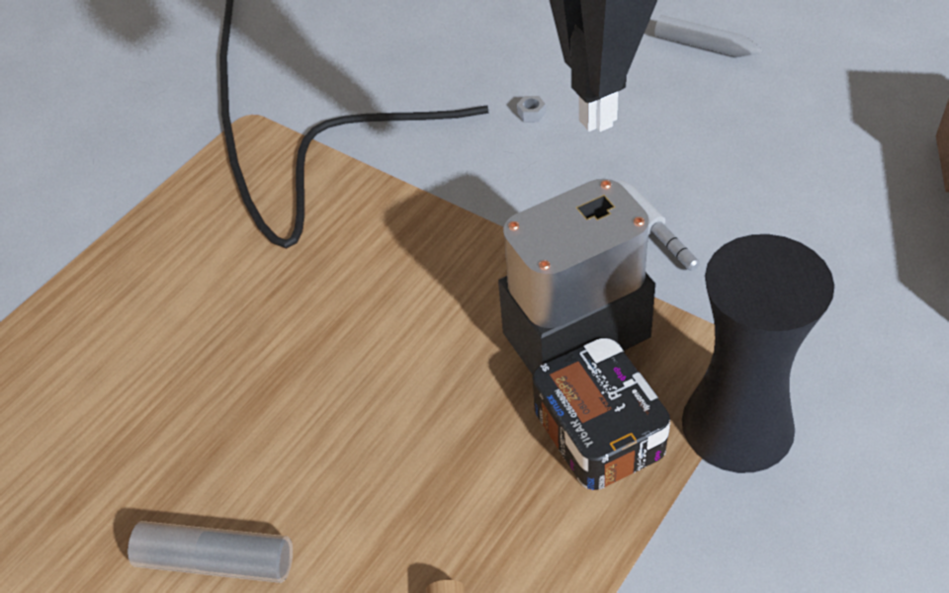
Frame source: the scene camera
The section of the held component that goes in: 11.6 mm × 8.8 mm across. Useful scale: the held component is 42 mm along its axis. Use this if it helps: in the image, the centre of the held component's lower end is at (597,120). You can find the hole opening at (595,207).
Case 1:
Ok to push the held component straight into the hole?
Yes. It's lined up and straight, so slide it straight in.
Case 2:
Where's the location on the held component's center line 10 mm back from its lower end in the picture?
(598,98)
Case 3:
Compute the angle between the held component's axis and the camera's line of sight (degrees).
48 degrees
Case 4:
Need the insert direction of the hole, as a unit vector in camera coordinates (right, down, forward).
[0.08, 0.63, 0.77]
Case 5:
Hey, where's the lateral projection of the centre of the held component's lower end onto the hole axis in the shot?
(597,120)
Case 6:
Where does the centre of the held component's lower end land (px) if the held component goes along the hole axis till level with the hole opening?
(596,207)
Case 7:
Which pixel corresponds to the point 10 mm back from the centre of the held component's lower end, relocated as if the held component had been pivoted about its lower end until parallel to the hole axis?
(598,98)
